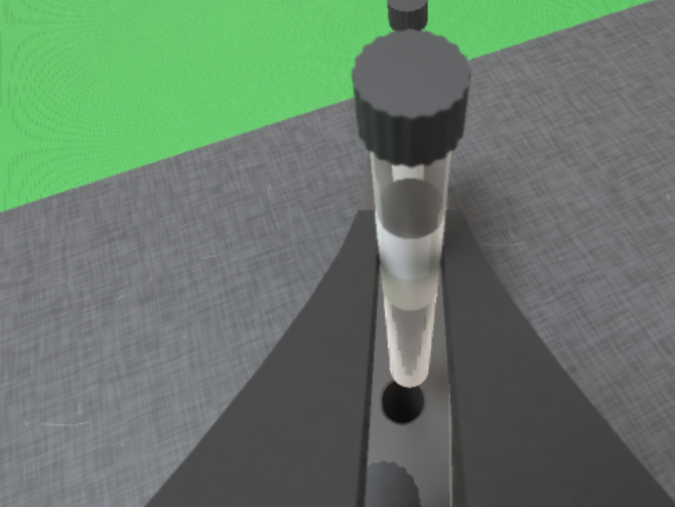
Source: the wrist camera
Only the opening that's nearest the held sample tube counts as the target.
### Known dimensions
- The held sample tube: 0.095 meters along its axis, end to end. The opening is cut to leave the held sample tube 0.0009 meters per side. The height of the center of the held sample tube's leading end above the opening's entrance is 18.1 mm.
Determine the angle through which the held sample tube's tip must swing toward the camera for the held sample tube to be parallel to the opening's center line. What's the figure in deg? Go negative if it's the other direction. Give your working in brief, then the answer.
If it were straight, the held sample tube would be seen about 18° from end-on
It's seen about 15° from end-on
Its top leans 18 - 15 = 3° toward the camera, so its tip points away from the camera
=> +3
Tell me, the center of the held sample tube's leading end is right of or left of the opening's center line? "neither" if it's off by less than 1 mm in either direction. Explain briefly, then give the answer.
Tip at (409, 368), opening at (402, 400)
Gap along the axis ≈ 18.1 mm
Pushed straight in, it lands at (411, 392)
Its miss has a component of 9.5 px right
Scale that way ≈ 4.13 px/mm
Offset = 9.5 / 4.13 = 2.3 mm
=> right
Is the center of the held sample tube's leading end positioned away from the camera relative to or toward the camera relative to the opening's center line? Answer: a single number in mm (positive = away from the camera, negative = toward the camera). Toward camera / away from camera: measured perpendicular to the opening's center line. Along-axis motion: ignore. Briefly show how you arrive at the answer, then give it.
Tip at (409, 368), opening at (402, 400)
Gap along the axis ≈ 18.1 mm
Pushed straight in, it lands at (411, 392)
Its miss has a component of 6.3 px away from the camera
Scale that way ≈ 4.29 px/mm
Offset = 6.3 / 4.29 = 1.5 mm
=> +1.5
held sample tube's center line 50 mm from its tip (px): (410, 275)
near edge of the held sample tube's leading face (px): (411, 386)
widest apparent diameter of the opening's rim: 45 px
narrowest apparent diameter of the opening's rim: 42 px
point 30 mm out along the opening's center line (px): (397, 357)
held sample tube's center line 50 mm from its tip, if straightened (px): (401, 259)
